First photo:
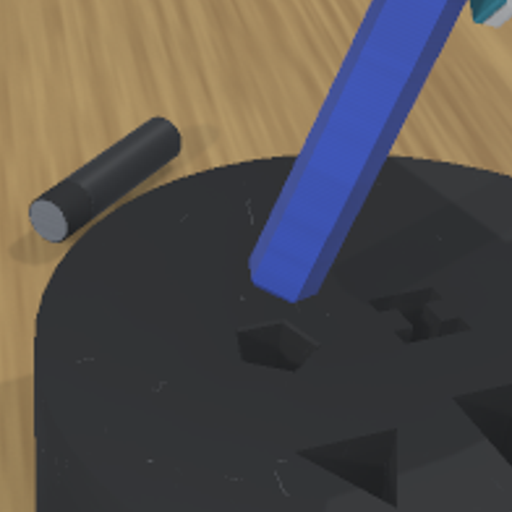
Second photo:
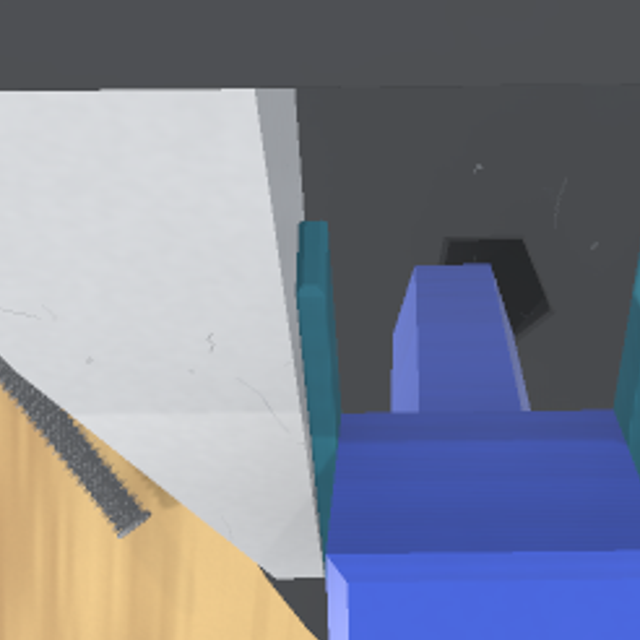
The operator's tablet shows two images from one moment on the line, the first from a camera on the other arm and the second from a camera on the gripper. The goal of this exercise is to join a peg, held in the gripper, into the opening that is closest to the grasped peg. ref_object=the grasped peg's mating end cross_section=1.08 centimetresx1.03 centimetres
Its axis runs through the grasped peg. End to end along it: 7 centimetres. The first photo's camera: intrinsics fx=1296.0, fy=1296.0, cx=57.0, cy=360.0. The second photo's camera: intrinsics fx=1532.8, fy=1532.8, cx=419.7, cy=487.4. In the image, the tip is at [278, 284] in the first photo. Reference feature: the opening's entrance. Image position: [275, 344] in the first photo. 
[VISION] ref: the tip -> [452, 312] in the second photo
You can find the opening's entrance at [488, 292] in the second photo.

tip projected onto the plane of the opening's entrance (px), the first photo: [270, 340]
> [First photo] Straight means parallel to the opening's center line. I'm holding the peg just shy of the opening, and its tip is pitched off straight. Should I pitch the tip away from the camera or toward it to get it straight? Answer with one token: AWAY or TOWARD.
AWAY
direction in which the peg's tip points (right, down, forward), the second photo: [-0.01, -0.38, 0.93]
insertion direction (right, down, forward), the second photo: [0.33, -0.40, 0.85]
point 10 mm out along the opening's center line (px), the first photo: [283, 289]
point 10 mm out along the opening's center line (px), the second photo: [456, 324]
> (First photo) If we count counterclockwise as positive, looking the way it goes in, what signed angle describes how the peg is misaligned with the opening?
-6°
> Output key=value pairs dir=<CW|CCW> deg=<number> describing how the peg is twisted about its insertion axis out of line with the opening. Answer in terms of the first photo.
dir=CW deg=6
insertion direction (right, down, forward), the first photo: [-0.01, 0.78, 0.63]
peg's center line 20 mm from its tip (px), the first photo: [339, 161]
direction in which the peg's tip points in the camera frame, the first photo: [-0.33, 0.80, 0.50]
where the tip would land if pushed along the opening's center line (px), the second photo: [485, 280]
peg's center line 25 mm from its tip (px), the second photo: [462, 404]
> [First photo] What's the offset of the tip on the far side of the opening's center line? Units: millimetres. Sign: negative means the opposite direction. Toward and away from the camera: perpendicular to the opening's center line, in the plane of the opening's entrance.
0.8
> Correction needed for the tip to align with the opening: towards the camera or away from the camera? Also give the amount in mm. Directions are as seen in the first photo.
0.8 mm towards
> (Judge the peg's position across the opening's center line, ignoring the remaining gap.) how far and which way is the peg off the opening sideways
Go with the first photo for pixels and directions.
0.8 mm left
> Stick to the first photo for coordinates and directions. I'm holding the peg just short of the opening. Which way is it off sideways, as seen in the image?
Left.
